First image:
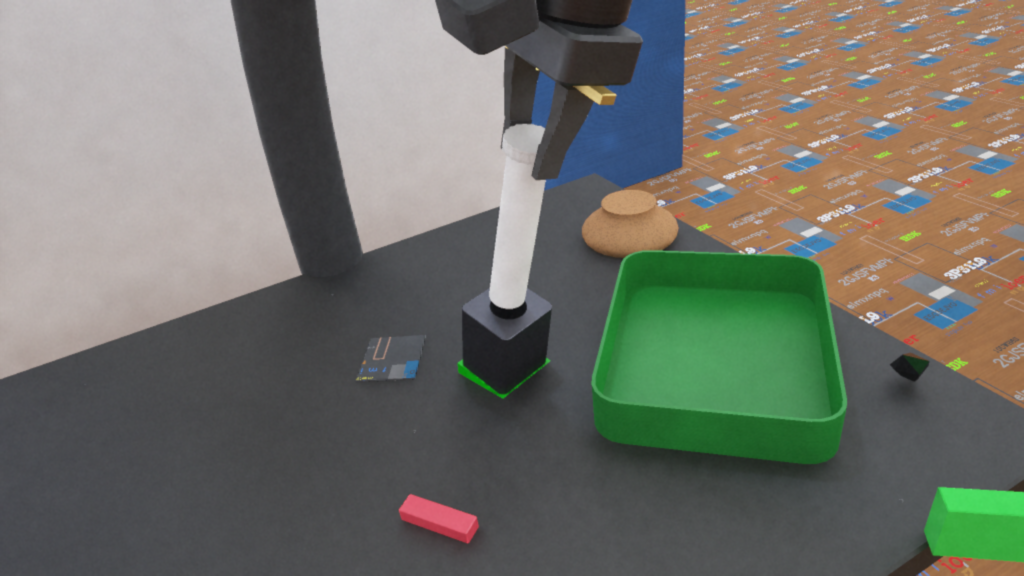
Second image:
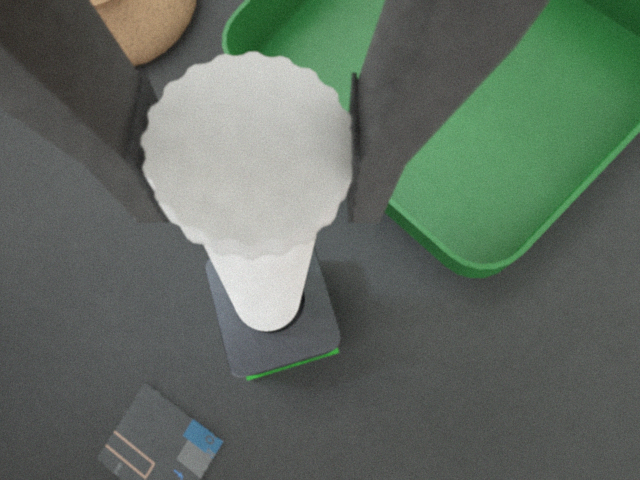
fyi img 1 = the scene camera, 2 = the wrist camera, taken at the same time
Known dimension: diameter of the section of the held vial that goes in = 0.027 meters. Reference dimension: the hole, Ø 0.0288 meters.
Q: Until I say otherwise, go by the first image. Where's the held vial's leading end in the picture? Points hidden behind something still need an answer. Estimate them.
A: (507, 296)
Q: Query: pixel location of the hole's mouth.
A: (508, 306)
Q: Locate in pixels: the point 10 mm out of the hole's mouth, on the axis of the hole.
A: (508, 296)
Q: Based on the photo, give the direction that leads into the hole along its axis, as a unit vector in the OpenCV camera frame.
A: [-0.04, 0.74, 0.67]
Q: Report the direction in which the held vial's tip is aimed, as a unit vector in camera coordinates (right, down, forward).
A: [-0.11, 0.72, 0.68]
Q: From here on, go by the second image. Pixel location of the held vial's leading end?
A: (267, 298)
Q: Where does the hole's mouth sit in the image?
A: (272, 299)
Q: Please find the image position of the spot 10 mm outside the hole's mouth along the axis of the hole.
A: (270, 296)
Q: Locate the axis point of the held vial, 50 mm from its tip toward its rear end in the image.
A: (264, 270)
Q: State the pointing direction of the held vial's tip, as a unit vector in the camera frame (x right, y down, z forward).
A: [-0.08, 0.29, 0.95]
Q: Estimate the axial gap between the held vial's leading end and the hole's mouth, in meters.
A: 0.0093 m
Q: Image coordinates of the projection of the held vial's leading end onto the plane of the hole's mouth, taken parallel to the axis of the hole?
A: (268, 301)
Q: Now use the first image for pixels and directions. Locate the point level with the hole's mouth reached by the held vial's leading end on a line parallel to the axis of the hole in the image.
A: (506, 305)
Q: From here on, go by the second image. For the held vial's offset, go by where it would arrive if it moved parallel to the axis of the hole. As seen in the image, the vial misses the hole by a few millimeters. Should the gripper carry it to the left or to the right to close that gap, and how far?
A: To the right, 1.3 mm
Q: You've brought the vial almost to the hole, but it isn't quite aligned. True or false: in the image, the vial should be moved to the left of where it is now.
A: False
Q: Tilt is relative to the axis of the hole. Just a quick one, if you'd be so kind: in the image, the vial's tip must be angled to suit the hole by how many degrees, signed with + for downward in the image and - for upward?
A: -3°
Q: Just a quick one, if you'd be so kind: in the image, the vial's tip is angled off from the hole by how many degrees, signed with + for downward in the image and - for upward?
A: +3°
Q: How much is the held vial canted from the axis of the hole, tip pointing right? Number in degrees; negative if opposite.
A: -3
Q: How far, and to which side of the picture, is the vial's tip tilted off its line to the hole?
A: 3° to the left
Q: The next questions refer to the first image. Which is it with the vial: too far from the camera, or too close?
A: Too far from the camera, 0.7 mm.
